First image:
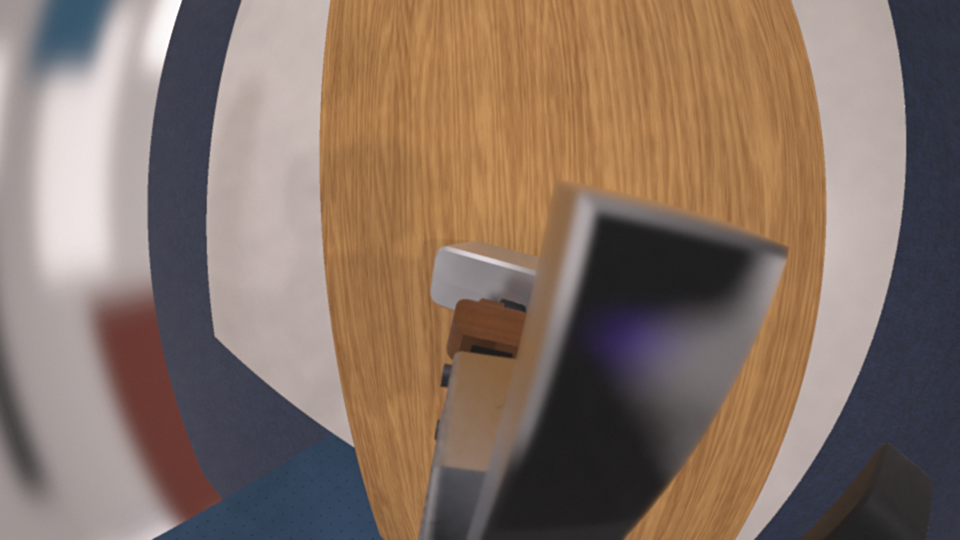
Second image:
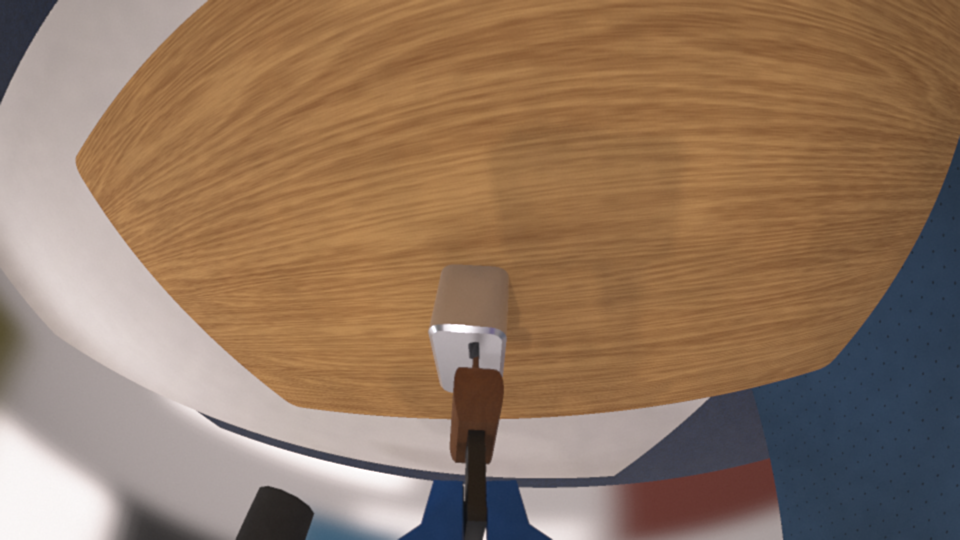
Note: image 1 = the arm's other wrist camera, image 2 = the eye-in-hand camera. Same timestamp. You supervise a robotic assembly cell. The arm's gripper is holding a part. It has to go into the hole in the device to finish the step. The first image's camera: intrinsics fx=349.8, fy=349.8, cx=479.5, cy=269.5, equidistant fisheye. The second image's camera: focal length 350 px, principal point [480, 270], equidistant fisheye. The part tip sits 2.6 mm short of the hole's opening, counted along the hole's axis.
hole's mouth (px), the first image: [512, 306]
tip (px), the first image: [492, 302]
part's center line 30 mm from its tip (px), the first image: [491, 337]
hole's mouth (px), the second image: [474, 351]
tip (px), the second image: [474, 367]
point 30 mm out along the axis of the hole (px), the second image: [466, 422]
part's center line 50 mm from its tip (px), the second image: [474, 464]
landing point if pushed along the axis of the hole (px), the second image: [475, 362]
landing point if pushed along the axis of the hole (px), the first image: [494, 301]
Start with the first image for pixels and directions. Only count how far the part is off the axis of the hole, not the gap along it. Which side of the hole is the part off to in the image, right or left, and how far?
Left, 8.5 mm
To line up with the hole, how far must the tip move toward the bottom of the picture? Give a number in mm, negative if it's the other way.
1.2
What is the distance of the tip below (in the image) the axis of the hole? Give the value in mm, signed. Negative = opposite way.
-1.2
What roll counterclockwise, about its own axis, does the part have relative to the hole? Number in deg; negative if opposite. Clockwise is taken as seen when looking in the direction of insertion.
-5
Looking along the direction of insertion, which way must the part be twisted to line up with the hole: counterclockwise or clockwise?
counterclockwise
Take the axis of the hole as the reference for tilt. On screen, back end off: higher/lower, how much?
Lower, 10°
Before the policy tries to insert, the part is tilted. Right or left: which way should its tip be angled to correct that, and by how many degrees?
Right, 23 degrees
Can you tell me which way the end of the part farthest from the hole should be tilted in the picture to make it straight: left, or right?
Left
